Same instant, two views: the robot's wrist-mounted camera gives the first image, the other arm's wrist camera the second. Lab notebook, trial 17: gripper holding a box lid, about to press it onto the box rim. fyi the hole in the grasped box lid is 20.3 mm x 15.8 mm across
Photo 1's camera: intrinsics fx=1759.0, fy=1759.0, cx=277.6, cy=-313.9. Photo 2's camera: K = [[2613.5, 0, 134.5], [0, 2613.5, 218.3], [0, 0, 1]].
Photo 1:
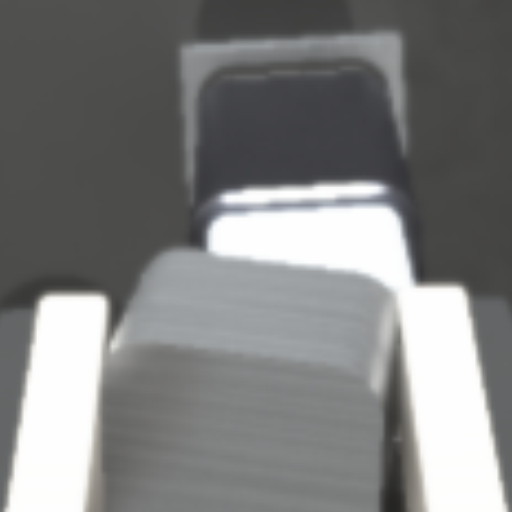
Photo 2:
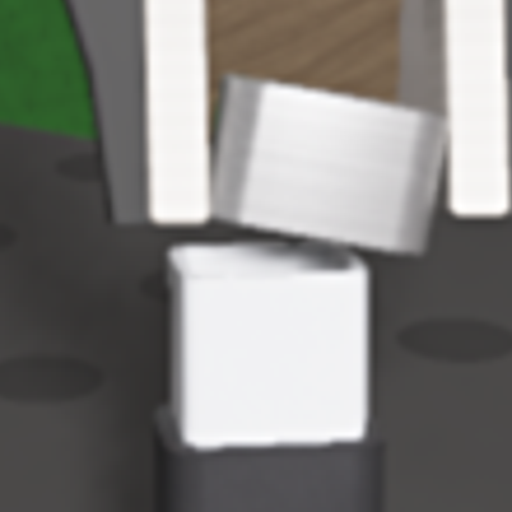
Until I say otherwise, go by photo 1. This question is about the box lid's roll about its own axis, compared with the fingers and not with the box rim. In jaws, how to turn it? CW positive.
-2°
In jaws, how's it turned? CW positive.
+2°
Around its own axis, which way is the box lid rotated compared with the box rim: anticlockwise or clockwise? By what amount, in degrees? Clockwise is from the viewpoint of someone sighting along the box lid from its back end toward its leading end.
clockwise, 5°
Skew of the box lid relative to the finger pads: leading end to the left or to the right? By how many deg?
right, 12°
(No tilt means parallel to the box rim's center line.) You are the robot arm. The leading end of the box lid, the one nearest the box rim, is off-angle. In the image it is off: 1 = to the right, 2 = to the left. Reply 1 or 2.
1
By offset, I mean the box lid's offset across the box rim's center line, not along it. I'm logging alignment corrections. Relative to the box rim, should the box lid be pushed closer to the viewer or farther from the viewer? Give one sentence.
It should be pushed farther from the viewer.
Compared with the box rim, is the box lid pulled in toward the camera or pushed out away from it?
Pulled in
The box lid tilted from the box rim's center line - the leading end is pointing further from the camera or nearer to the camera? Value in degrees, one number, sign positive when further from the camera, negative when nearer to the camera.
-6
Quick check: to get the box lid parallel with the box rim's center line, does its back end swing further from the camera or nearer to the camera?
nearer
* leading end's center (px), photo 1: (269, 353)
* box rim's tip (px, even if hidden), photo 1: (314, 369)
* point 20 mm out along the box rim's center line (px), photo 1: (324, 488)
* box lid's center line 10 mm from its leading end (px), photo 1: (248, 422)
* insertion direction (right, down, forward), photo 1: [-0.02, -0.10, 0.99]
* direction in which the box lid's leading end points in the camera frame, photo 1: [0.18, -0.22, 0.96]
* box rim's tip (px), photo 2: (266, 260)
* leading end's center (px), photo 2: (308, 230)
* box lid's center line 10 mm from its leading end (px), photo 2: (326, 138)
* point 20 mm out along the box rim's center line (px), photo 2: (265, 79)
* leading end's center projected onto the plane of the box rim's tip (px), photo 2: (308, 266)
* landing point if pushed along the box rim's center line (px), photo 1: (269, 332)
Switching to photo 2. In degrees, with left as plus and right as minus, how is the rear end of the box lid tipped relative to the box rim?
-11°
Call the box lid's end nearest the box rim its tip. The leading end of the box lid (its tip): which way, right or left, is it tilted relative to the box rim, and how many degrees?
Left, 11°
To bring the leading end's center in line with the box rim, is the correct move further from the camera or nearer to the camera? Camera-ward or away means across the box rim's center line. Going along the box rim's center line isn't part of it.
further
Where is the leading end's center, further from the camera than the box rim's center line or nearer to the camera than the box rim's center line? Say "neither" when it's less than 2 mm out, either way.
nearer
